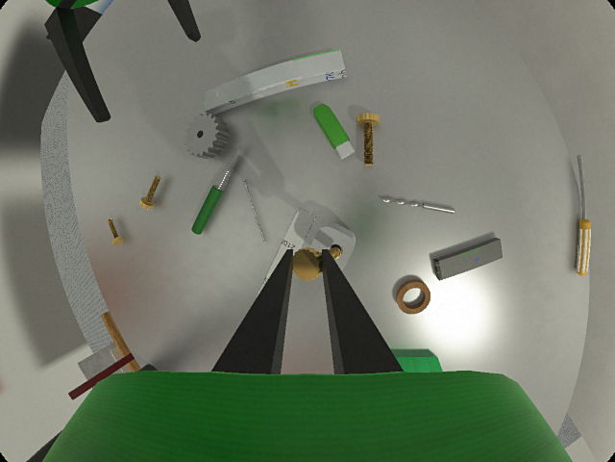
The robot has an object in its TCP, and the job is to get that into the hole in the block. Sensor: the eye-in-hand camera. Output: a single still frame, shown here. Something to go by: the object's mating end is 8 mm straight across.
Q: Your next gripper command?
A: Swing the object's tail end 18° to the right, pivoting on its tip. Shift the object 2 mm to the left. Then slide it straight in.
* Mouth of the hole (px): (335, 250)
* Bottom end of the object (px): (336, 252)
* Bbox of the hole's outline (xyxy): [329, 244, 341, 256]
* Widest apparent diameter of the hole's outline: 12 px
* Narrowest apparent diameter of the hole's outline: 11 px
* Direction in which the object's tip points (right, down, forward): [0.53, -0.09, 0.84]
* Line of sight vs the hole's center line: 15°

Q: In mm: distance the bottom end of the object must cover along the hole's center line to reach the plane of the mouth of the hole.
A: Hard to tell when looking along the axis: about 0 to 11 mm. A side view would help.
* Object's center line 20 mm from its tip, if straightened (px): (332, 259)
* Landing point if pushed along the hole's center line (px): (337, 250)
